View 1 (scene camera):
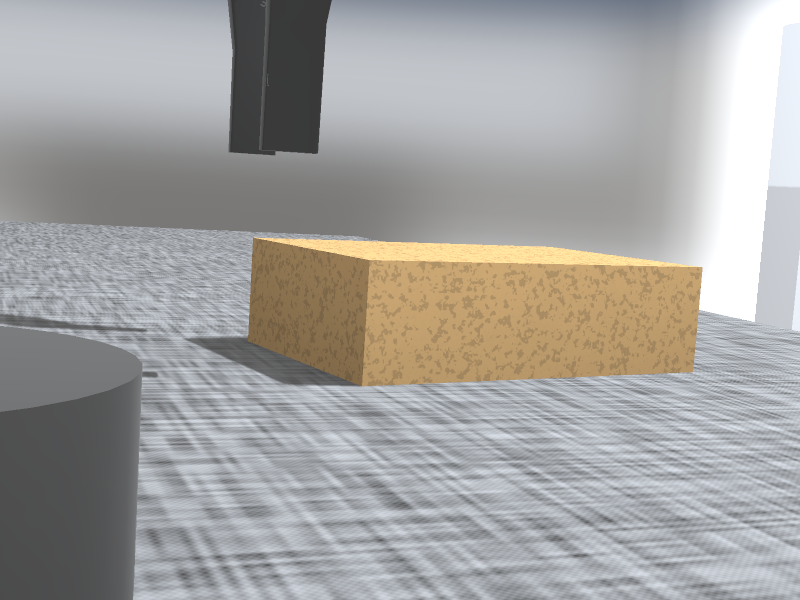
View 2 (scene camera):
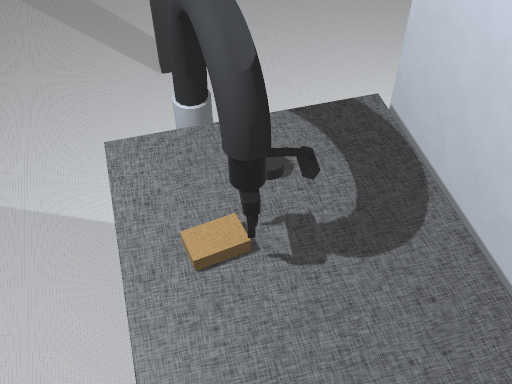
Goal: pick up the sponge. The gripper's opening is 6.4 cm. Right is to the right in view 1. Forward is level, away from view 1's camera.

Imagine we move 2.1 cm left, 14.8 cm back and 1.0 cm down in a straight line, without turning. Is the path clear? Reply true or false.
true
